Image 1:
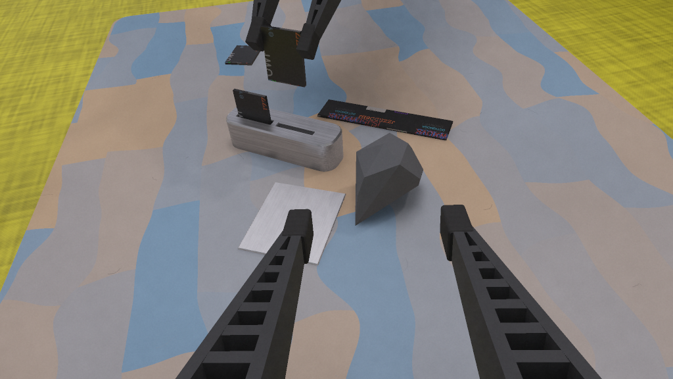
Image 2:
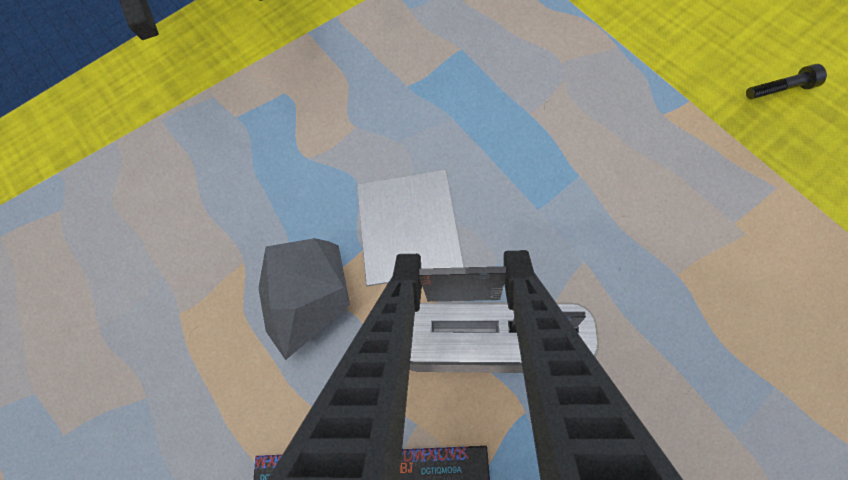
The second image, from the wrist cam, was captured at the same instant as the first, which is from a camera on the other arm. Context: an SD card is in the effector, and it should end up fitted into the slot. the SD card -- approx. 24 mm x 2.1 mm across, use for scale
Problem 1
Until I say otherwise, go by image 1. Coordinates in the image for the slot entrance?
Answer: (295, 128)
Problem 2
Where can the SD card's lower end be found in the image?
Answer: (287, 83)
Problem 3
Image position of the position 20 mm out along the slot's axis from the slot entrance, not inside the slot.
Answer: (291, 101)
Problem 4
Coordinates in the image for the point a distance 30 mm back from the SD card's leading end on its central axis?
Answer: (281, 32)
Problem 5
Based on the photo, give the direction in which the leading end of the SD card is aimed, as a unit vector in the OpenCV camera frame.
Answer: [0.03, 0.76, 0.65]
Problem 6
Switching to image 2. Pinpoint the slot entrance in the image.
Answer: (464, 326)
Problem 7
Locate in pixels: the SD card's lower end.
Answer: (463, 298)
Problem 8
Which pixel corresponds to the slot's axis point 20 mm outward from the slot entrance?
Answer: (464, 313)
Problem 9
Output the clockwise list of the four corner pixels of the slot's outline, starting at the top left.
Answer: (432, 321), (497, 321), (498, 331), (431, 331)
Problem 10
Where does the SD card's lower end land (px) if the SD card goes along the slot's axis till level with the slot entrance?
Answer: (464, 321)
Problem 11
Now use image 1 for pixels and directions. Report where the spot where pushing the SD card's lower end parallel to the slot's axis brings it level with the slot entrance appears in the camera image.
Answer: (293, 130)
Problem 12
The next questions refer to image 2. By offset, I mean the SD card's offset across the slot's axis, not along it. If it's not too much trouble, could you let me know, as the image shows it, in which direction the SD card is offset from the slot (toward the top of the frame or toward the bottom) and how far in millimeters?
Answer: Toward the top of the frame, 2 mm
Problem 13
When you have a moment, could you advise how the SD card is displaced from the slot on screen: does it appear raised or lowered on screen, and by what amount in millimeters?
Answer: Raised, 2 mm
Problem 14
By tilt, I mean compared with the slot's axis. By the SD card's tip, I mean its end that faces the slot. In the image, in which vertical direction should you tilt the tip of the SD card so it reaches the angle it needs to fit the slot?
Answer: Down
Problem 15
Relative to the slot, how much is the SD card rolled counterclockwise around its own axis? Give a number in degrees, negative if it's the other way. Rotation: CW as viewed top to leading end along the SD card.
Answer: 1
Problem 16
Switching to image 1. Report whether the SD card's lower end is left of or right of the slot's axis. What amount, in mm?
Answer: Left, 1 mm
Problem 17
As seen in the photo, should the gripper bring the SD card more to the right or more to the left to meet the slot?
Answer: It should bring it more to the right.
